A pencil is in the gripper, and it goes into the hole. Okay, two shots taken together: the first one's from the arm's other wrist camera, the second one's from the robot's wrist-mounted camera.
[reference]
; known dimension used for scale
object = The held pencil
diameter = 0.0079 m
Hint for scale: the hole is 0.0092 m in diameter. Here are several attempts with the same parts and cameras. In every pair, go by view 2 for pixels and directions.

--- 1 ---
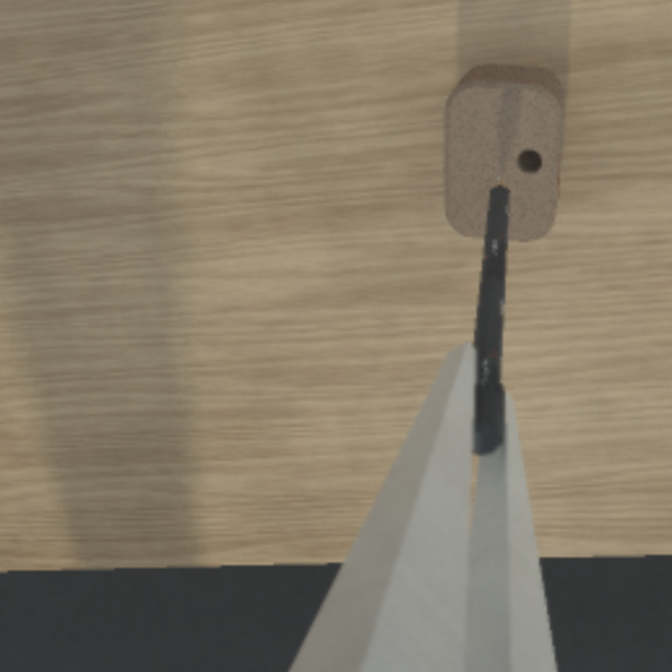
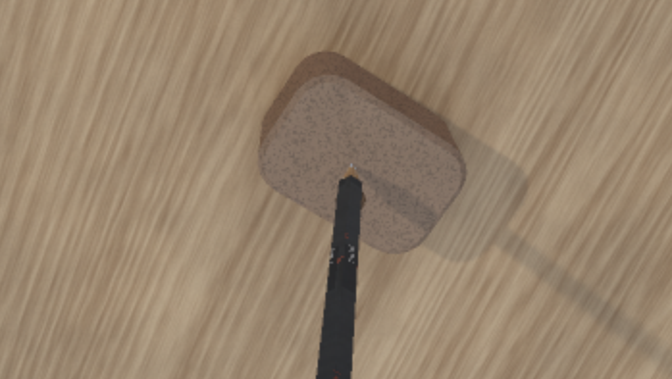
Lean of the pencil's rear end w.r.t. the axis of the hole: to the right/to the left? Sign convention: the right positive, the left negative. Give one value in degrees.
-5

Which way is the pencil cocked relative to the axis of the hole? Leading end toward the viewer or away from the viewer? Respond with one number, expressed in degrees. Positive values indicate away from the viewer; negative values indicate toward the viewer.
-2
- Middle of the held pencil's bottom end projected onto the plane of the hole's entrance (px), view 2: (352, 164)

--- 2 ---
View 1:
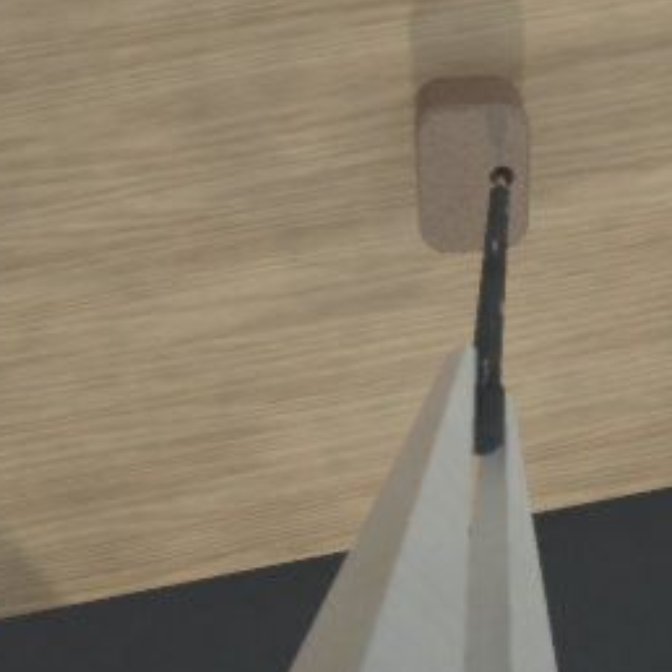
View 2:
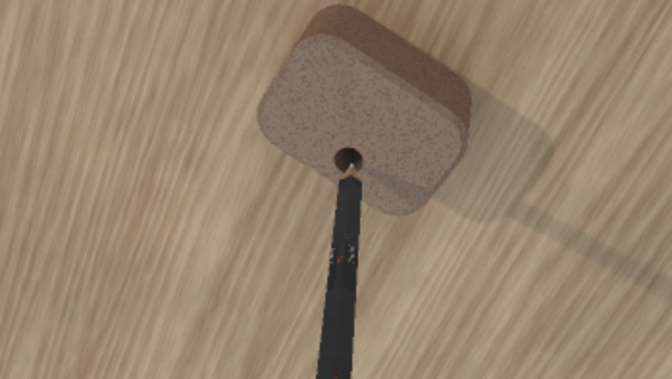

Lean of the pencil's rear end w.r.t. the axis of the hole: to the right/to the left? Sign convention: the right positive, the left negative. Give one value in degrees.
5

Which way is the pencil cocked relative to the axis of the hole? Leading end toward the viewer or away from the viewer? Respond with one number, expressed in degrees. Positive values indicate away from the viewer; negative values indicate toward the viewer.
6
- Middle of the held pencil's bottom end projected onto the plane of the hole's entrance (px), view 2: (353, 162)

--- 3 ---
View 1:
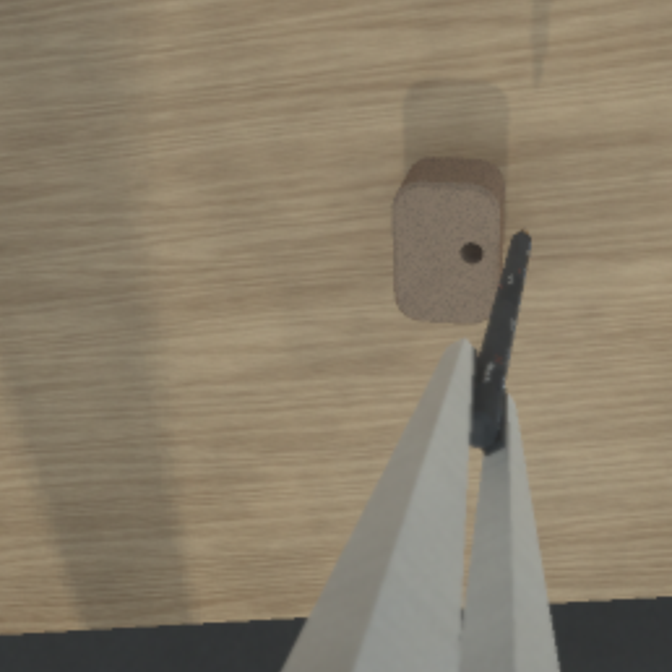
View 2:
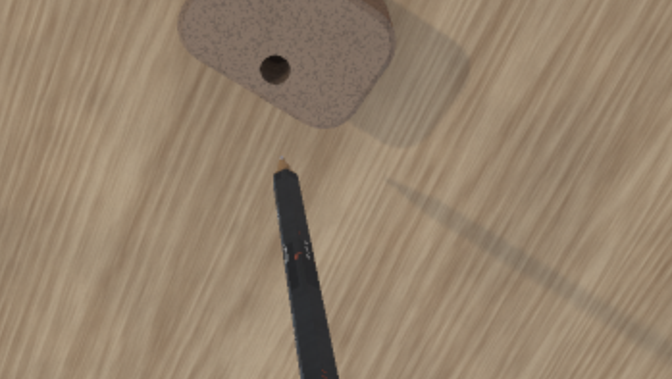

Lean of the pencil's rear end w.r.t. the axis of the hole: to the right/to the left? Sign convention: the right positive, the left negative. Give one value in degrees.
6

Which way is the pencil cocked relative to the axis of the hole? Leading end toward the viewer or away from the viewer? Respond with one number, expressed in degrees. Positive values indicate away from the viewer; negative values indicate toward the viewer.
-1
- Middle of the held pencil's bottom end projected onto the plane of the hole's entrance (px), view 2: (282, 148)
